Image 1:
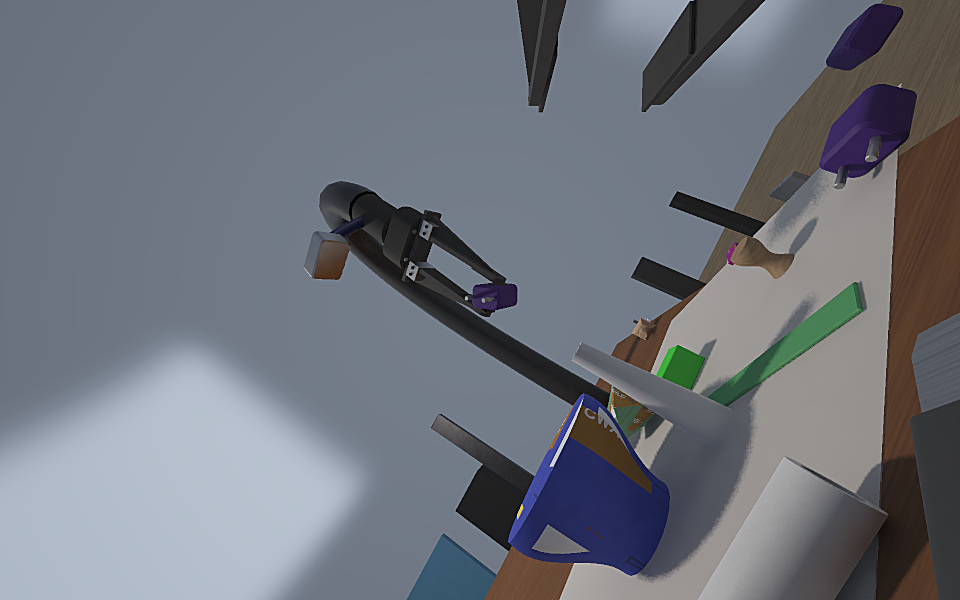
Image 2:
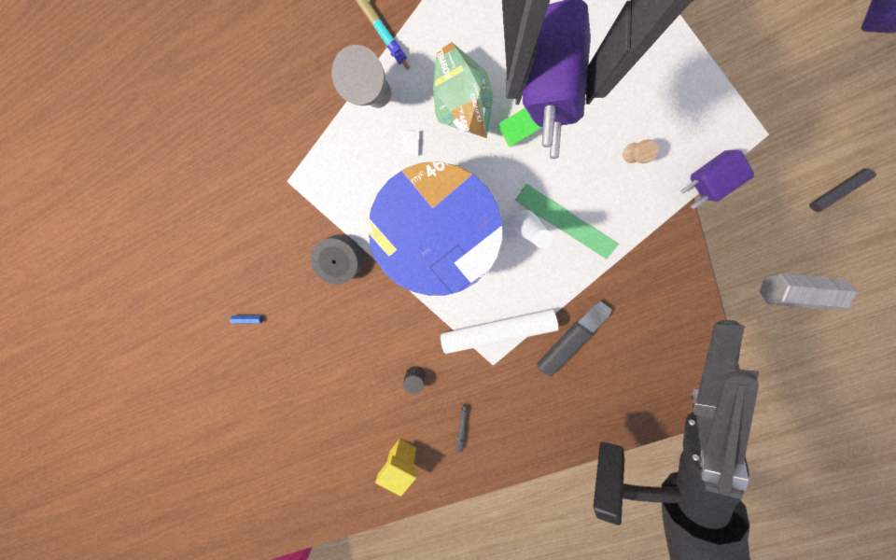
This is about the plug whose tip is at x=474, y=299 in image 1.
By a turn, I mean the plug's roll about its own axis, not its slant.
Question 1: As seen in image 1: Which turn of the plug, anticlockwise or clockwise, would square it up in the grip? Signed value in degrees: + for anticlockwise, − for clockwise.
-23
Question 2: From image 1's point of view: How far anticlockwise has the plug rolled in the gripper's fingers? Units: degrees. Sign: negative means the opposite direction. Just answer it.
23
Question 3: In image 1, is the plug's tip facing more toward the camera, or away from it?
toward
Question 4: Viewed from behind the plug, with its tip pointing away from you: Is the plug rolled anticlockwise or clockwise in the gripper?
clockwise
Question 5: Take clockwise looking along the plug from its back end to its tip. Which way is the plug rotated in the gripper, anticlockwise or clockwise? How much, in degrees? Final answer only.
23° clockwise
